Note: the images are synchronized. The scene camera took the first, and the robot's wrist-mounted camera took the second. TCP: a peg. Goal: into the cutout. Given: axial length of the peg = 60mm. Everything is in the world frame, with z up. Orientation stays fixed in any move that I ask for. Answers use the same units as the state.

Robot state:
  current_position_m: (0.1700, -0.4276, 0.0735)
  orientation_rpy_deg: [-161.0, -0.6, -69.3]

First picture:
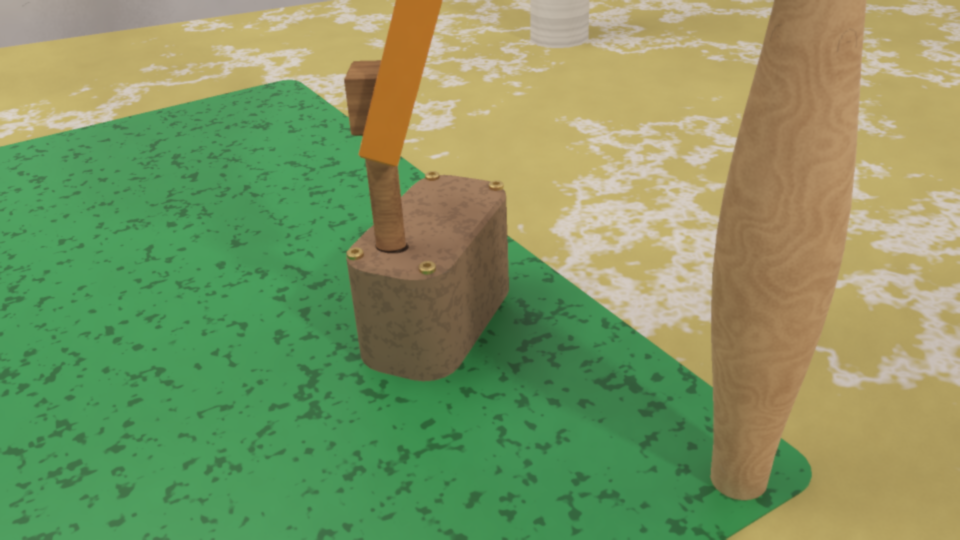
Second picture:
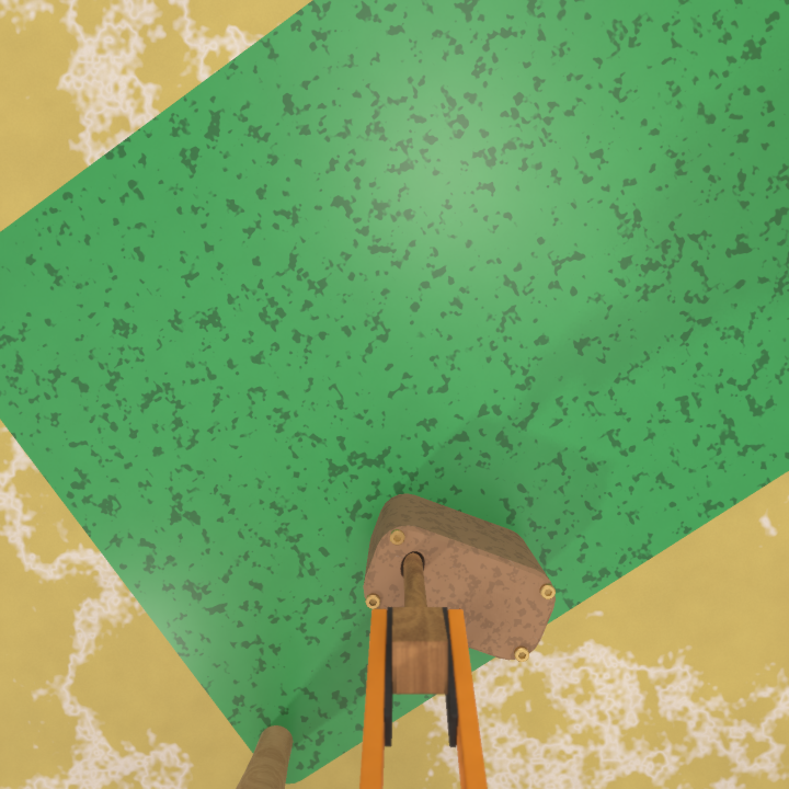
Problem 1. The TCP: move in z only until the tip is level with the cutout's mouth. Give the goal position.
(0.1700, -0.4276, 0.0734)
